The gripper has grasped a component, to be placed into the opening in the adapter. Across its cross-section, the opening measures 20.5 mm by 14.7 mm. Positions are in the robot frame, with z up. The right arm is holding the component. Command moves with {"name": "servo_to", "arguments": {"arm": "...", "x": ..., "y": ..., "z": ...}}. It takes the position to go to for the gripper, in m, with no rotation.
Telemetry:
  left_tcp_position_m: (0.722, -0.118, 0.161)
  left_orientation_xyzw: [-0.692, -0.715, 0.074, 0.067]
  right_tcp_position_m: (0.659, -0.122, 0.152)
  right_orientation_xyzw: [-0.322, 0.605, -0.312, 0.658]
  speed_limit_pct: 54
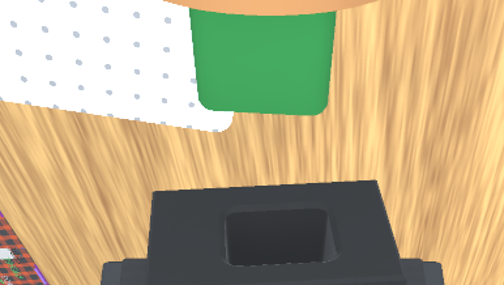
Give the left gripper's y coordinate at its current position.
-0.118 m
